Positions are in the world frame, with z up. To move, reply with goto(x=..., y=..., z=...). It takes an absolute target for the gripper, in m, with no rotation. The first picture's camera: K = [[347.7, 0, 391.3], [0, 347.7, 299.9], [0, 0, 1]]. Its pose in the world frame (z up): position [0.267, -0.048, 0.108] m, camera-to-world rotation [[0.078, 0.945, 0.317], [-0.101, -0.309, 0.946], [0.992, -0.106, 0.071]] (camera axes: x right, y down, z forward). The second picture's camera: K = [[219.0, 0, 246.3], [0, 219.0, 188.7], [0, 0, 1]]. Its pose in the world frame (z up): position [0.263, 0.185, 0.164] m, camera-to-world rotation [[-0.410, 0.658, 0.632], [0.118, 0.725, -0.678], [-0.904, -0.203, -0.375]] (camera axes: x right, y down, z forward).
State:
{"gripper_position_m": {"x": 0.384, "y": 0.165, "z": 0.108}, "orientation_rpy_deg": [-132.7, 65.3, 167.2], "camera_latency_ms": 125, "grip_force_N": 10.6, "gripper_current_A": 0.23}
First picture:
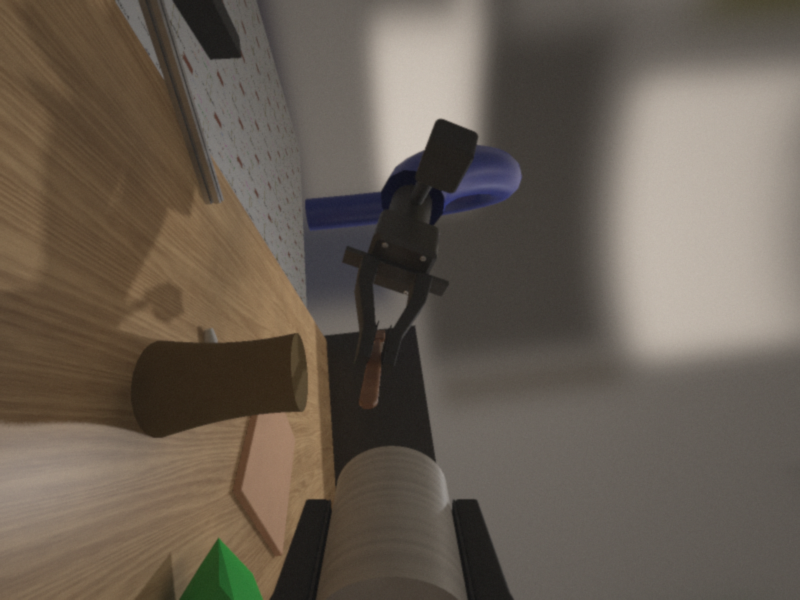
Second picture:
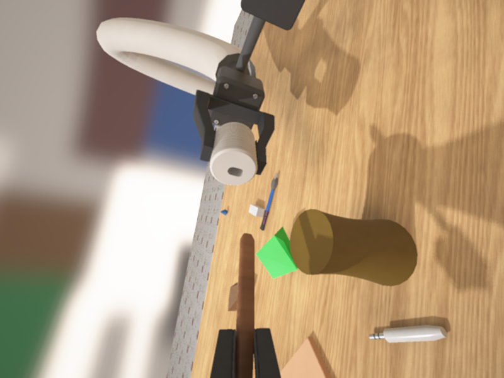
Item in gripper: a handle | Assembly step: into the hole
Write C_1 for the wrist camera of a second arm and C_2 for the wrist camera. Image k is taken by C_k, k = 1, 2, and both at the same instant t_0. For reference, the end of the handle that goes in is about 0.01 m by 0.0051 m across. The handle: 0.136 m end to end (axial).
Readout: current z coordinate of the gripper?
0.108 m
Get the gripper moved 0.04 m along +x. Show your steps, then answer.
Now at {"x": 0.384, "y": 0.165, "z": 0.108}
Move by {"x": 0.040, "y": 0.000, "z": 0.000}
x: 0.384 + 0.040 = 0.424
y: 0.165 + 0.000 = 0.165
z: 0.108 + 0.000 = 0.108
Answer: goto(x=0.424, y=0.165, z=0.108)
